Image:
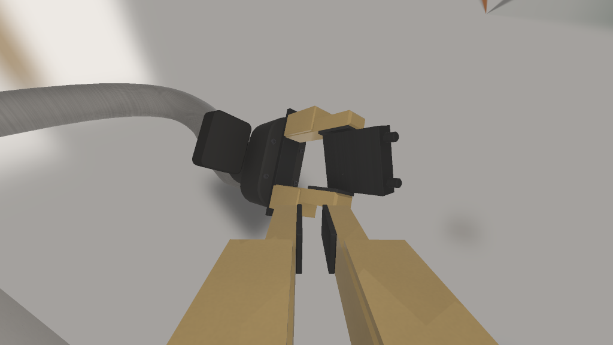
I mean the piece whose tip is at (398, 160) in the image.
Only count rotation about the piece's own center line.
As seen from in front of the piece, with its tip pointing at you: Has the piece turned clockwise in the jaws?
no
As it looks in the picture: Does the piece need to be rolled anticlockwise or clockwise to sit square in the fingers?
clockwise
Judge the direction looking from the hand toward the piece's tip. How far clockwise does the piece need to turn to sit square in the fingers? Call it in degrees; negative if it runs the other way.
-21
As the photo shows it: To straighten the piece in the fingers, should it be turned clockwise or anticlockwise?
clockwise
